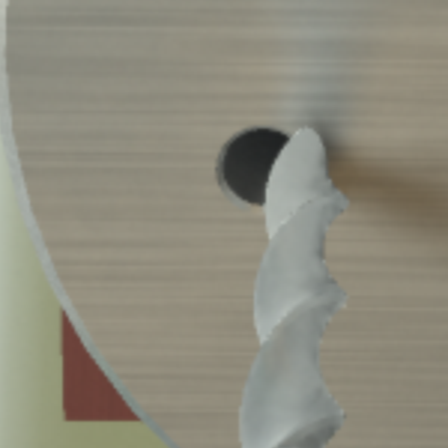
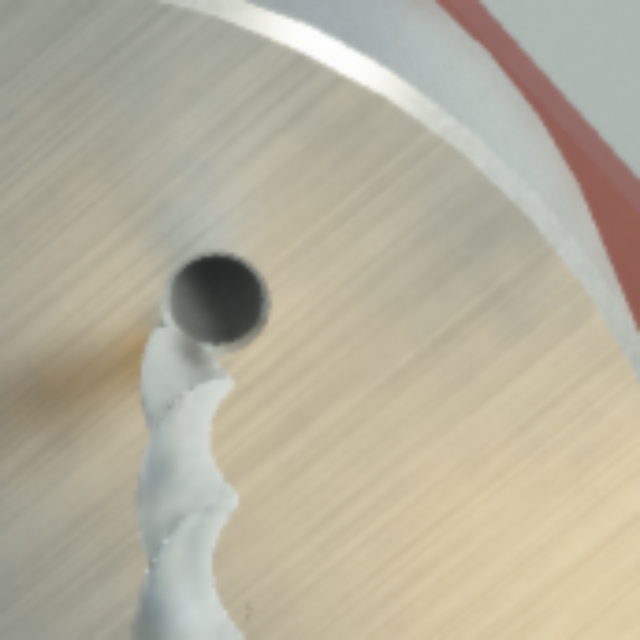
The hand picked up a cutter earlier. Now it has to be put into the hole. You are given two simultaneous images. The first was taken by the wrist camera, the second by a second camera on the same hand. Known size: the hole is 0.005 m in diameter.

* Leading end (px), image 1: x=309, y=164
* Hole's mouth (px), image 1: x=263, y=170
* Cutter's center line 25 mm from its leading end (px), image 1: x=296, y=370
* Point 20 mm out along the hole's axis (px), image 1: x=242, y=335
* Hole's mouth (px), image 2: x=215, y=303
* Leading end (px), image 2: x=186, y=358
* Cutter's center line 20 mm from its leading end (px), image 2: x=188, y=560
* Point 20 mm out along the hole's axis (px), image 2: x=215, y=484
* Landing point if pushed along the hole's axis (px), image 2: x=187, y=348
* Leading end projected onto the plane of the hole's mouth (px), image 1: x=310, y=156
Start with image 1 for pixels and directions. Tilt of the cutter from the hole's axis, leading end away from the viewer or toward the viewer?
Away
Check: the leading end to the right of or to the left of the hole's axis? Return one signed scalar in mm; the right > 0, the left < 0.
2.7
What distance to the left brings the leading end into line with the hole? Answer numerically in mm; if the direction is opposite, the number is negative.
2.7
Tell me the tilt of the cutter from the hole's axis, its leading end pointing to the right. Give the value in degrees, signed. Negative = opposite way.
-0.1
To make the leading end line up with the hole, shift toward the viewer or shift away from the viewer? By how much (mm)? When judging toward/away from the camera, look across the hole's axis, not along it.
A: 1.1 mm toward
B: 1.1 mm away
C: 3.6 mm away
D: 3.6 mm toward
B
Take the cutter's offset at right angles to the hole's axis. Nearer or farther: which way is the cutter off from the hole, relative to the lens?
Nearer
